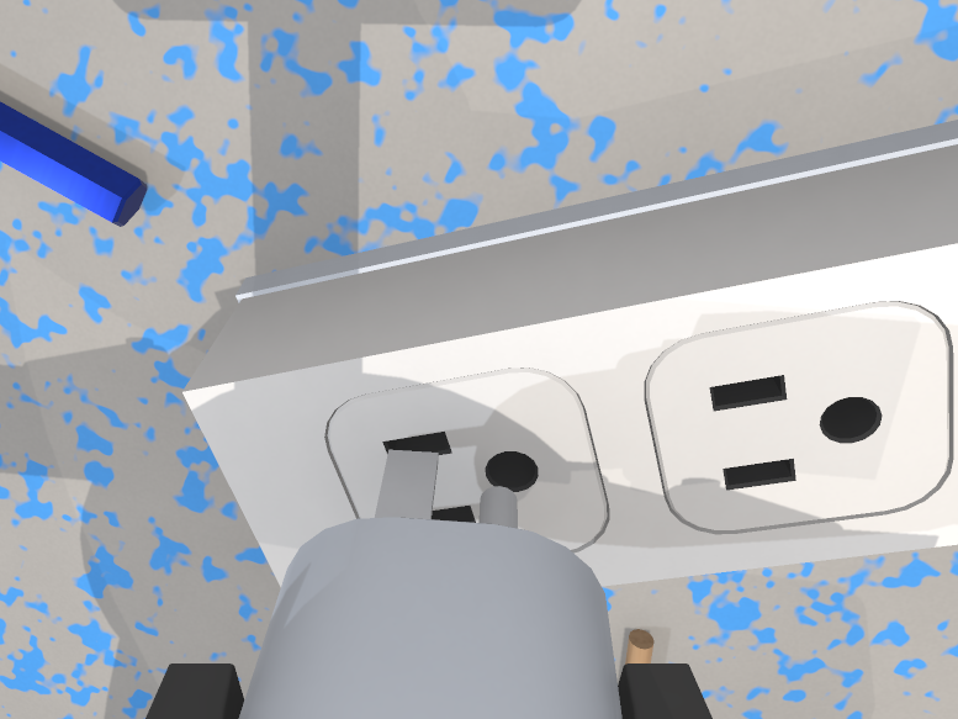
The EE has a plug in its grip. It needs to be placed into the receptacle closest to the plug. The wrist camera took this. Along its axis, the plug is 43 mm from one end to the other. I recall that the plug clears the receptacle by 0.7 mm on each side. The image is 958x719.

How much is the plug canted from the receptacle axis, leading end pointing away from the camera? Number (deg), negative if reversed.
0
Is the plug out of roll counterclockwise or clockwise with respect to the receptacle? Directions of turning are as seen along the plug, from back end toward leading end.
Clockwise
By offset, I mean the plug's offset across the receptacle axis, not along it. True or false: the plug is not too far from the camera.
False
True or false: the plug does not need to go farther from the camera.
True
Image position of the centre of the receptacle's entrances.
[468, 478]
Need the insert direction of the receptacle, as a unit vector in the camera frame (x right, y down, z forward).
[0.10, -0.43, 0.90]
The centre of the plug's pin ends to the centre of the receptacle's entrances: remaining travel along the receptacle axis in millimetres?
2 mm
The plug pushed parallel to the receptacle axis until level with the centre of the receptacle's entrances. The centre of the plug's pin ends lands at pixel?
[454, 484]
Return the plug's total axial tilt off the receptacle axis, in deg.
0 degrees
